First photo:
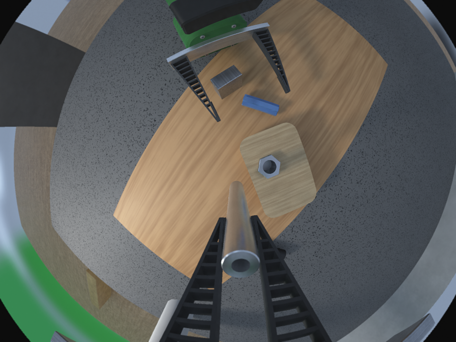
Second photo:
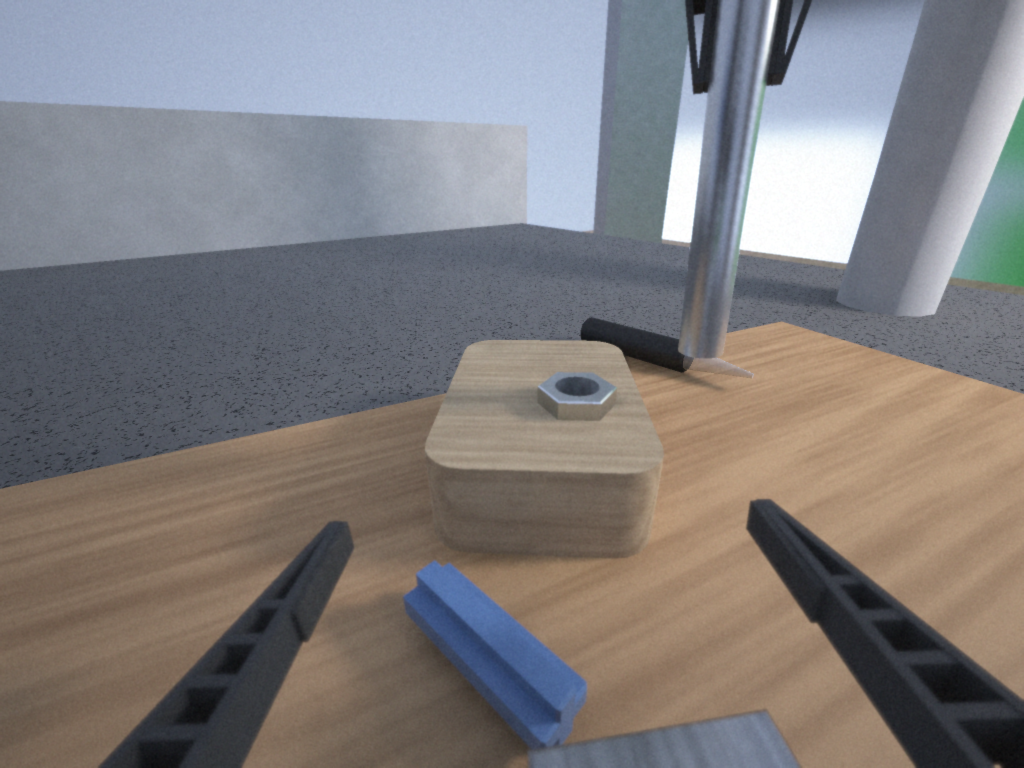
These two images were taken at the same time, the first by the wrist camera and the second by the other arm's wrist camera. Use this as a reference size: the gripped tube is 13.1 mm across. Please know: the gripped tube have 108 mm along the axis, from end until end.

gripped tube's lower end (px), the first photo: (236, 187)
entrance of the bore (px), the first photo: (269, 166)
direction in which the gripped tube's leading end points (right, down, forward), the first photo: [0.04, -0.15, 0.99]
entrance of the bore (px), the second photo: (577, 386)
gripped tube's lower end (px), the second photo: (700, 350)
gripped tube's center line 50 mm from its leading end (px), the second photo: (724, 173)
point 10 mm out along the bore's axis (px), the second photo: (579, 356)
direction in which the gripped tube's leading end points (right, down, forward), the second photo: [0.05, 0.91, 0.42]
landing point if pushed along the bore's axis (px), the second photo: (694, 381)
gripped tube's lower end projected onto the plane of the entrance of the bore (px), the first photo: (236, 184)
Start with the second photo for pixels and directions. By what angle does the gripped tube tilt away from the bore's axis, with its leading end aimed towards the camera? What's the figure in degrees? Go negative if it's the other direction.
0.6
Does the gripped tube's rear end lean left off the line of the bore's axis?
yes
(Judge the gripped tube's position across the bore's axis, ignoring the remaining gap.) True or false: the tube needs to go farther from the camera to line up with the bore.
False
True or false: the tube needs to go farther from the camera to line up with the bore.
False
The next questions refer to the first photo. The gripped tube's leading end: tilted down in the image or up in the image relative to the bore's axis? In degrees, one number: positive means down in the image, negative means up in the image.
-0.2
